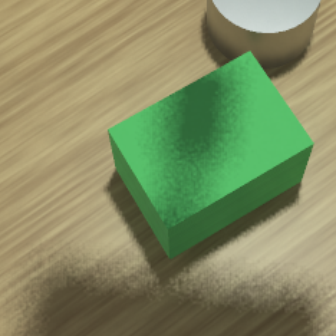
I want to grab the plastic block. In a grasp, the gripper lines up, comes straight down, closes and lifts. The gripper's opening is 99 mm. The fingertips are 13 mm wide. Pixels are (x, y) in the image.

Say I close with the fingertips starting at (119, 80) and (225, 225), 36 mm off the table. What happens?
It's held firmly, and lifts cleanly.
